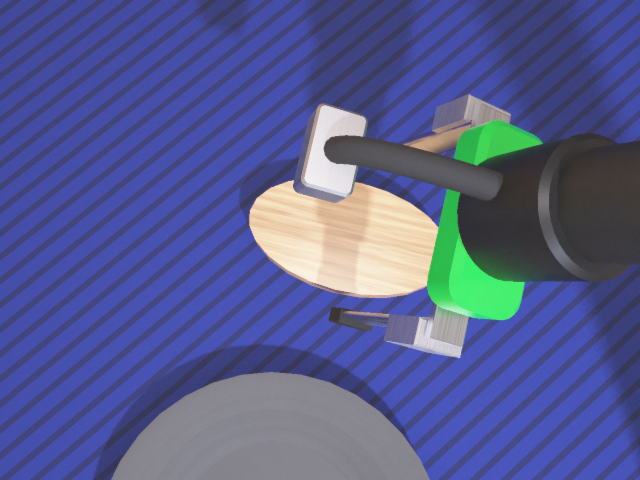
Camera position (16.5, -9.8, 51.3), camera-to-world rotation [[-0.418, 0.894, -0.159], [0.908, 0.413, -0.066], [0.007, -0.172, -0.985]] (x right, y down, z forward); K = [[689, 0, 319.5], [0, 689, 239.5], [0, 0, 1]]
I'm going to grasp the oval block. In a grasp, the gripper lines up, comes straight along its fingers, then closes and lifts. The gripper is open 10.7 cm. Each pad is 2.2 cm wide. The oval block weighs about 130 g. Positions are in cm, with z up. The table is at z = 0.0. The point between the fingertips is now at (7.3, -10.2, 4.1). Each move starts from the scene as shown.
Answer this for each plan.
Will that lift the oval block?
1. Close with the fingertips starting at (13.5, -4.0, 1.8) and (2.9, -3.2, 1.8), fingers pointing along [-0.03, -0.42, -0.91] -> No.
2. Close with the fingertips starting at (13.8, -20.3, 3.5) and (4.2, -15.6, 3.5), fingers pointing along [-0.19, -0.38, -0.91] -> No.
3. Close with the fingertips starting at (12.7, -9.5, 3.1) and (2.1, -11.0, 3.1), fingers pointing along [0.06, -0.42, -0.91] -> No.
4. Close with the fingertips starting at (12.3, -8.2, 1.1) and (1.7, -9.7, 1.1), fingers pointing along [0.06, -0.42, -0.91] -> Yes.
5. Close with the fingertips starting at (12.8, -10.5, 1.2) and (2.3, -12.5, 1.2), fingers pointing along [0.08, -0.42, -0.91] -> Yes.
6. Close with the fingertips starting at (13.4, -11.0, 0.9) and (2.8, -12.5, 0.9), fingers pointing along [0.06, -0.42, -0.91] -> Yes.
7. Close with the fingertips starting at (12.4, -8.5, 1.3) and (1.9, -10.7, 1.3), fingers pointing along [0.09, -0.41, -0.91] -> Yes.
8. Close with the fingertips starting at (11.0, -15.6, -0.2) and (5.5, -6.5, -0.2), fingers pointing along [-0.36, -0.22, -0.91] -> No.
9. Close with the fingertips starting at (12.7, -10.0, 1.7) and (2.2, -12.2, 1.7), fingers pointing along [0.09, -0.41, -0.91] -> Yes.
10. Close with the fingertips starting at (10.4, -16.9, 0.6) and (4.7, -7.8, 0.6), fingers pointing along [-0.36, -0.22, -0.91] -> No.
